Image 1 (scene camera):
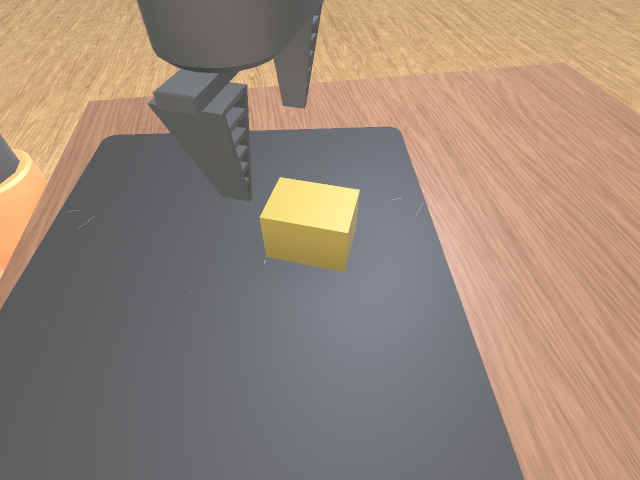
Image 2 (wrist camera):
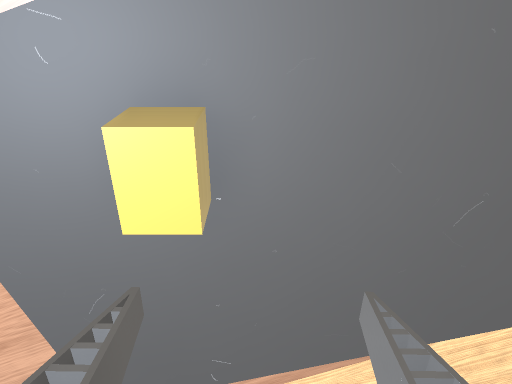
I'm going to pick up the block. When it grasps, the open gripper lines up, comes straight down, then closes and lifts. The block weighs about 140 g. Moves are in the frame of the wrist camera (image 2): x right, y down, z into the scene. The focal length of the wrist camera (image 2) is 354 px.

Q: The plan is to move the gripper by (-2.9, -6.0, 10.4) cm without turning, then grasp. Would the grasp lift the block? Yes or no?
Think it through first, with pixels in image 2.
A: Open fingertips: (149, 159) and (269, 162)
Their height above the table: 1.6 cm
Way in: a finger hits the block at (128, 168).
Answer: No

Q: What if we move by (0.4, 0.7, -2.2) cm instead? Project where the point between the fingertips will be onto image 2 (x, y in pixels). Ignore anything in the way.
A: (264, 353)

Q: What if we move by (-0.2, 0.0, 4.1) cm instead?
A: (248, 276)

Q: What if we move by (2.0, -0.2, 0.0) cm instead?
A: (307, 298)
